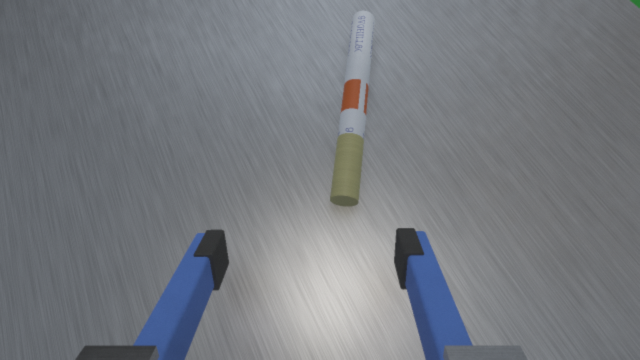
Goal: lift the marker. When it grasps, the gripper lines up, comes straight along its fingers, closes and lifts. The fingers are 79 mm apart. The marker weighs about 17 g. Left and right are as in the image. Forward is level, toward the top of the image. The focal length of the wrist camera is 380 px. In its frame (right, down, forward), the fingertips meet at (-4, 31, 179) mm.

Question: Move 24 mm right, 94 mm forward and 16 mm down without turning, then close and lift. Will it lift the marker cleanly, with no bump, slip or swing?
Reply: Yes.
